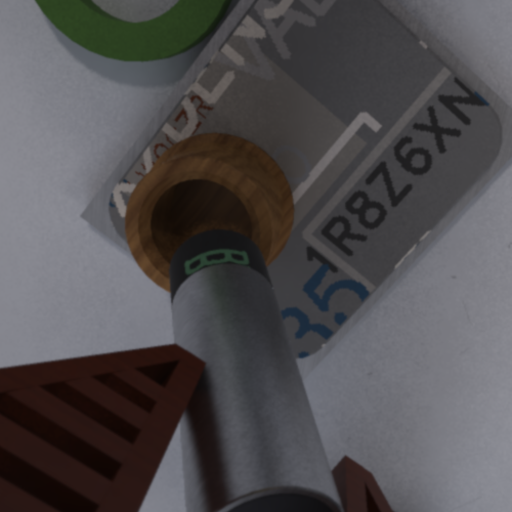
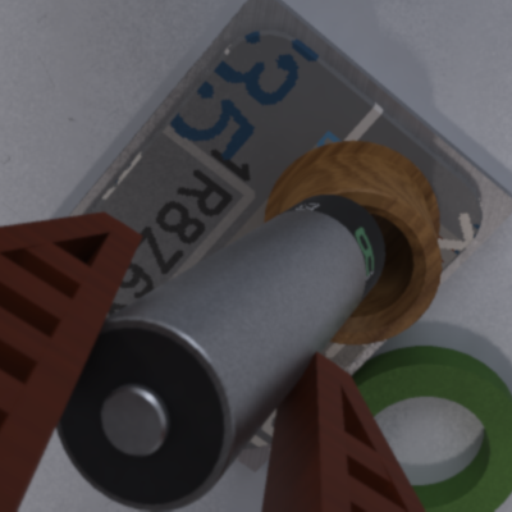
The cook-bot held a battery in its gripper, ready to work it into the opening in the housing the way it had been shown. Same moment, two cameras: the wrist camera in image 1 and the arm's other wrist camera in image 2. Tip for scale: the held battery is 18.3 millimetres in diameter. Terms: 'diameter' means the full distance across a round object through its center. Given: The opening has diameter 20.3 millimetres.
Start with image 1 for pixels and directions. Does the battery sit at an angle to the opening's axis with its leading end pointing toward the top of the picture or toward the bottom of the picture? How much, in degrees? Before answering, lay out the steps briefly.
Leading end at (217, 270)
50 mm back along its center line: (253, 454)
If it were straight, that would be at (136, 399)
The difference has a component of 66.7 px toward the bottom of the picture
At about 6.8 px/mm, that's 66.7 / 6.8 = 9.8 mm
Its tail end leans asin(9.8 / 50) = 11° that way, so its leading end points toward the top of the picture
Answer: Up, 11°

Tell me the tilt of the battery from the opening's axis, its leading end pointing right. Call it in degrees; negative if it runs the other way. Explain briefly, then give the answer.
Leading end at (217, 270)
50 mm back along its center line: (253, 454)
If it were straight, that would be at (136, 399)
The difference has a component of 105.8 px right
At about 7.74 px/mm, that's 105.8 / 7.74 = 13.7 mm
Its tail end leans asin(13.7 / 50) = 16° that way, so its leading end points left
Answer: -16

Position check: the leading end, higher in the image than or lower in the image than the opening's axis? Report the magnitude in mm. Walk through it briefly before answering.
Leading end at (217, 270), opening at (199, 231)
Gap along the axis ≈ 5.1 mm
Pushed straight in, it lands at (223, 262)
Its miss has a component of 30.9 px toward the bottom of the picture
Scale that way ≈ 4.83 px/mm
Offset = 30.9 / 4.83 = 6.4 mm
Answer: Lower, 6.4 mm
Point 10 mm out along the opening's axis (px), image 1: (186, 246)
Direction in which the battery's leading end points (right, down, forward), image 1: [-0.26, -0.49, 0.83]
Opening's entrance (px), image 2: (355, 270)
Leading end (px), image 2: (330, 249)
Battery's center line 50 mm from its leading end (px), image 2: (206, 358)
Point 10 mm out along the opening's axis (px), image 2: (357, 299)
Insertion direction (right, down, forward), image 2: [-0.01, -0.30, 0.95]
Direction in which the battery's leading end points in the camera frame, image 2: [0.26, -0.10, 0.96]
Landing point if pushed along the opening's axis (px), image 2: (330, 236)

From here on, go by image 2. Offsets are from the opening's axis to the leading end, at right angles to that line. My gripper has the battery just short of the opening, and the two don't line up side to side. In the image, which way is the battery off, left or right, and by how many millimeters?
Left, 4.0 mm

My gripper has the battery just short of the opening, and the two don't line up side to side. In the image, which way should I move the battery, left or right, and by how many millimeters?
Right, 4.0 mm

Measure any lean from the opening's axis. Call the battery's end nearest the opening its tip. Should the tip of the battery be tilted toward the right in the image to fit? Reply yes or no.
no

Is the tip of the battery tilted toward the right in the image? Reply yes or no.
yes
